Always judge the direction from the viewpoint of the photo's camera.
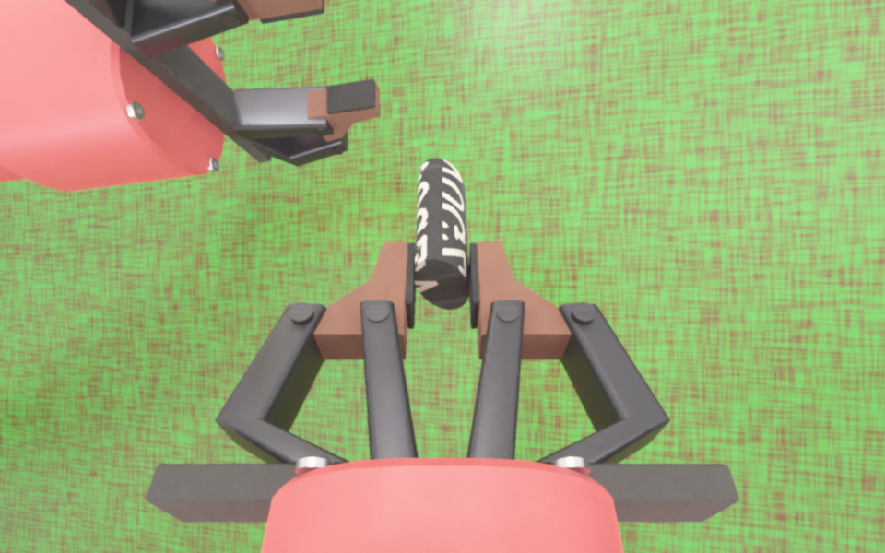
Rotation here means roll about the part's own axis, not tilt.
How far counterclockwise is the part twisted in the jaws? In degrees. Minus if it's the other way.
18.2

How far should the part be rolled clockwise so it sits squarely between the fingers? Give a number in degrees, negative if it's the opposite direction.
18.2
